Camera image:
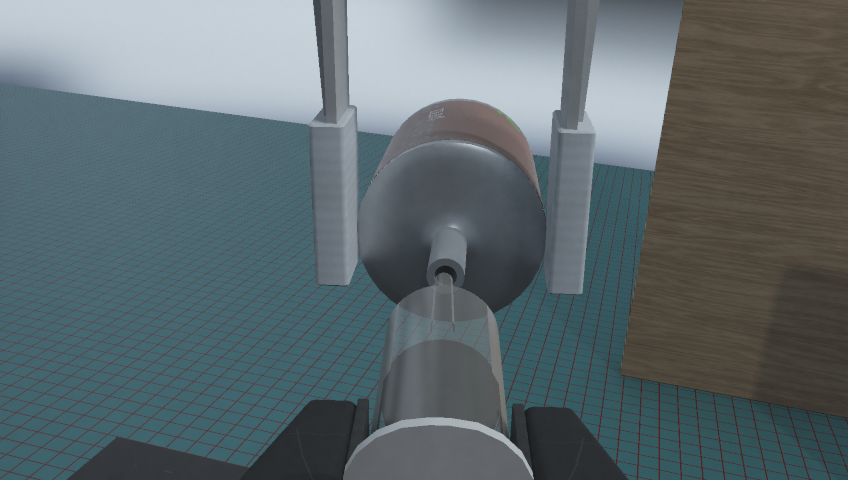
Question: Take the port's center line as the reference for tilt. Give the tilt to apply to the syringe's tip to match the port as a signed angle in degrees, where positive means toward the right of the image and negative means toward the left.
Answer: +3°

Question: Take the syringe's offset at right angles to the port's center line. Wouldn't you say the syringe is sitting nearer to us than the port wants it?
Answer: Yes

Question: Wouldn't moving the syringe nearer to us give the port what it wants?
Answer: No

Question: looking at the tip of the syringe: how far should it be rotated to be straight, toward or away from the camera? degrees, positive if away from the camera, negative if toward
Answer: +3°

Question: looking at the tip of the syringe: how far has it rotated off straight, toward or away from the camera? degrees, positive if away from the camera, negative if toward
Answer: -3°
